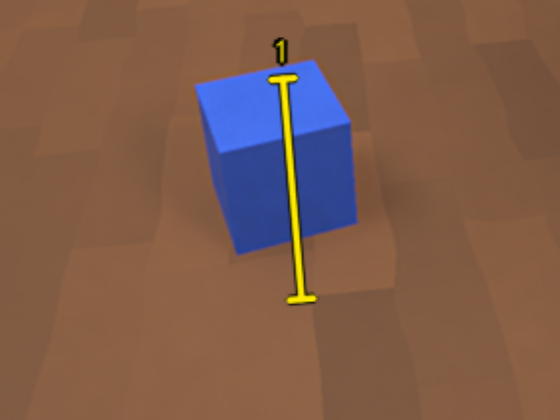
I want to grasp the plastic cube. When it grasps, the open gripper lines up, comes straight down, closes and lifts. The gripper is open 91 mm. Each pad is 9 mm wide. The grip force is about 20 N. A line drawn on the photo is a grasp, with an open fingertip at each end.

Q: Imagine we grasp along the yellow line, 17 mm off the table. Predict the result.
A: It's held firmly, and lifts cleanly.
